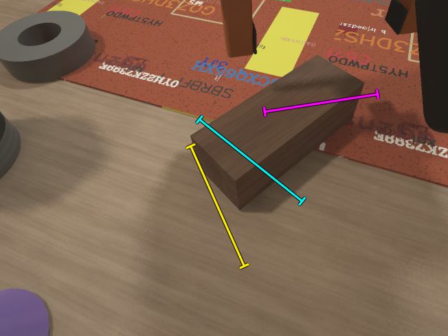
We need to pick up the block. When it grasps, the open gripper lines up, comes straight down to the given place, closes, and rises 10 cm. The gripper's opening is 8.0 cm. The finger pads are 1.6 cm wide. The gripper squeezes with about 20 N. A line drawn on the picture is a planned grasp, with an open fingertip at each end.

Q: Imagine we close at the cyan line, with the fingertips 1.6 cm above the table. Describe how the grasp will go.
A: It's held firmly, and lifts cleanly.
